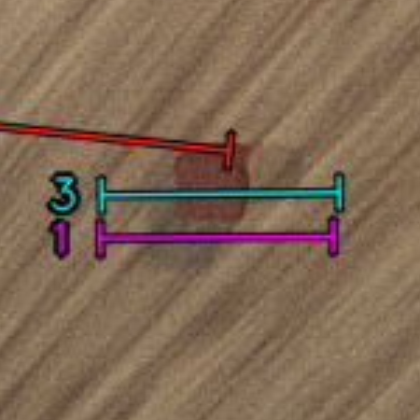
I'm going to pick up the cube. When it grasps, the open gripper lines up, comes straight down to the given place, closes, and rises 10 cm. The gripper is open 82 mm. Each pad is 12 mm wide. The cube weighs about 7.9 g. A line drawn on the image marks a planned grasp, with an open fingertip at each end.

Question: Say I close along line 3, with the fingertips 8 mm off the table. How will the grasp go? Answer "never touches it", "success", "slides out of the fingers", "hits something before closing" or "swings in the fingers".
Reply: success
